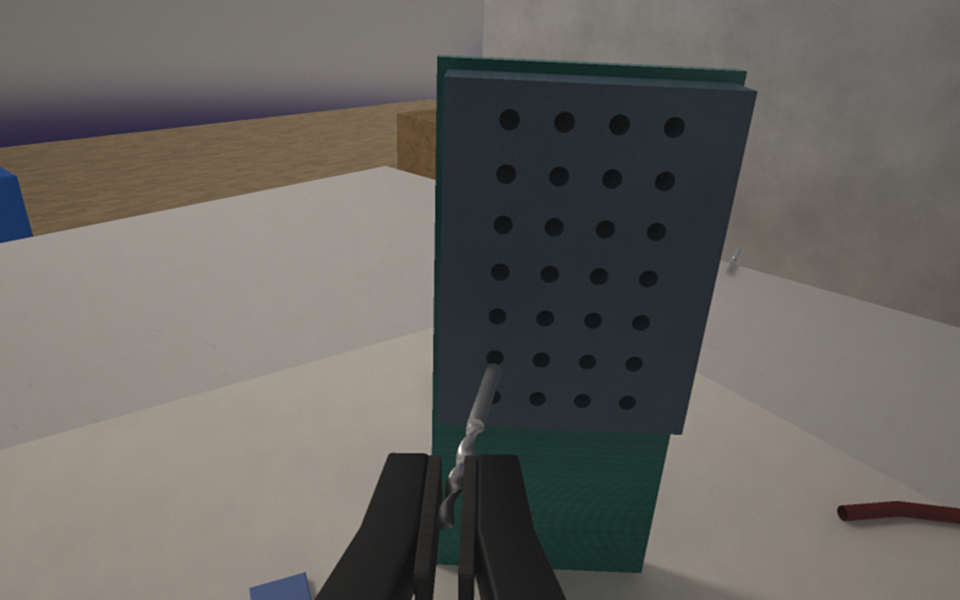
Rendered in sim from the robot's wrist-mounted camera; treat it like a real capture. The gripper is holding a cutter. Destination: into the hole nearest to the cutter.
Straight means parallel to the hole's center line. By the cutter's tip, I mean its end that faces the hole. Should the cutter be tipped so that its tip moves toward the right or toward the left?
Its tip should move toward the left.

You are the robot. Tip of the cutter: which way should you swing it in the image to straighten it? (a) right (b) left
b

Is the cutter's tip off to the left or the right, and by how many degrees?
The right, 10°

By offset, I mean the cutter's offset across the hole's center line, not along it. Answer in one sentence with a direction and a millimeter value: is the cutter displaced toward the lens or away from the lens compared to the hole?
It is displaced 1.6 mm away from the lens.

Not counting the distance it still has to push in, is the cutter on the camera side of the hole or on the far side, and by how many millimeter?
On the far side, 1.6 mm.

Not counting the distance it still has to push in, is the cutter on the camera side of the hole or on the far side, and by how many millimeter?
On the far side, 1.6 mm.
